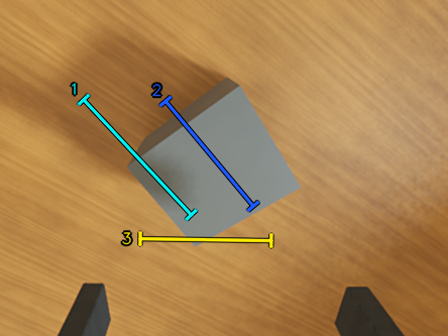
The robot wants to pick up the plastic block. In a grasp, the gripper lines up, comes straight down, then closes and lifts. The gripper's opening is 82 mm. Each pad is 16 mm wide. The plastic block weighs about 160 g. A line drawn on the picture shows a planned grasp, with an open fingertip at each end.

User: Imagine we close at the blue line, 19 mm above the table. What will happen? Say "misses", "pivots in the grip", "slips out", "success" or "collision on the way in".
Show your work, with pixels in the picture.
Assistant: Open fingertips: (165, 101) and (253, 206)
Way in: clear.
The fingers overlap it by 33 mm from their tips.
Width at the pads: 56 mm
Once gripped, the pads press on it head-on.
Weight: about 160 g
Center of mass: (211, 159), 1 mm horizontally from the middle of where it's gripped
The pads can hold that.
Answer: success
